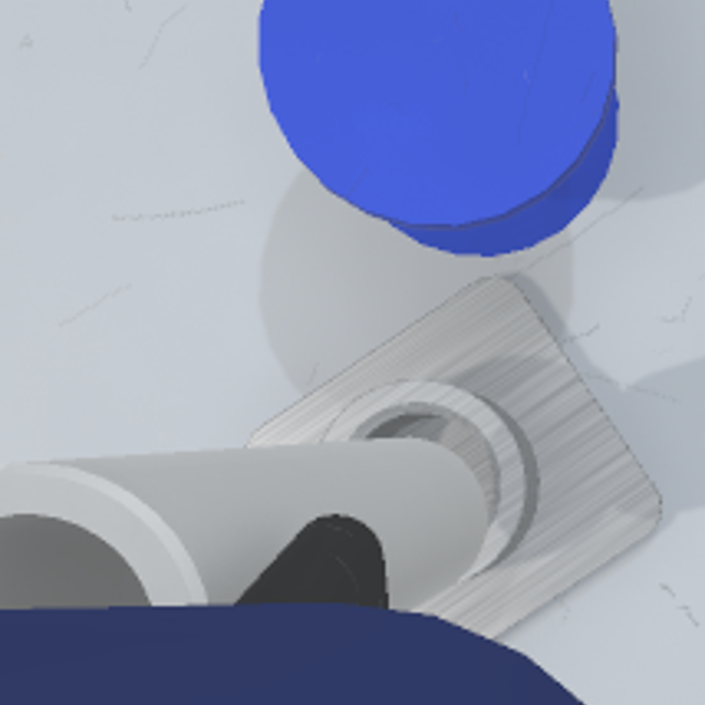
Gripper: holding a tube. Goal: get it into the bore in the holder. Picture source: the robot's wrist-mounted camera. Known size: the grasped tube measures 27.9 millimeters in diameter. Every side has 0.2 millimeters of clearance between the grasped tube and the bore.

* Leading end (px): (406,517)
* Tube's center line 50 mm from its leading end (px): (310,548)
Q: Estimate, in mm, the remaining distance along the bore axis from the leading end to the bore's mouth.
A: Can't tell exactly from nearly end-on: roughly 9 to 35 mm. A look from the side would help.
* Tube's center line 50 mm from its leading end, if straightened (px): (317,529)
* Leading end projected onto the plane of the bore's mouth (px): (439,513)
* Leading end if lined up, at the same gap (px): (382,486)
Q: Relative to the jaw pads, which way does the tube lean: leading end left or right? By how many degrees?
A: Right, 2 degrees
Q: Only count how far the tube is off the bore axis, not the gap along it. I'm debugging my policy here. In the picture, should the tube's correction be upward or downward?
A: Upward
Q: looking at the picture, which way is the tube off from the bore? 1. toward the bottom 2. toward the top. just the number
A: 1
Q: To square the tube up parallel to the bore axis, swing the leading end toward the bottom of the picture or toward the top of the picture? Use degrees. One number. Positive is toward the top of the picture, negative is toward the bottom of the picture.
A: -3
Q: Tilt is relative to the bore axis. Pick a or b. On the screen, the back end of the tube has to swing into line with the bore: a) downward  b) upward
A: b
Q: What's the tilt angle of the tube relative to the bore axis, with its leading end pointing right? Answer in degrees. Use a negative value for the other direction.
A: 1
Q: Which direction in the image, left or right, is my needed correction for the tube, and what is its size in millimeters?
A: Left, 4.1 mm
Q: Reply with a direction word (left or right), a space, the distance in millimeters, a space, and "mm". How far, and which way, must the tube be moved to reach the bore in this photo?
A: left 4.1 mm
